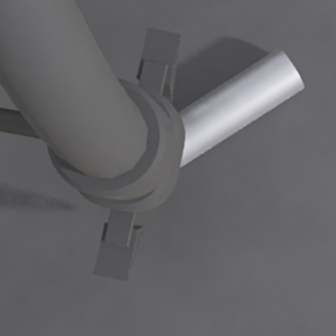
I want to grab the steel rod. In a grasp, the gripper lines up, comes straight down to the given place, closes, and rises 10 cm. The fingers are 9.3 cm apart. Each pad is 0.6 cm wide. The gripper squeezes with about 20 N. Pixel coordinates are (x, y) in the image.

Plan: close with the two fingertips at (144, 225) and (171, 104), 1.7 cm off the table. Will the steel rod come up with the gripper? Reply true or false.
false
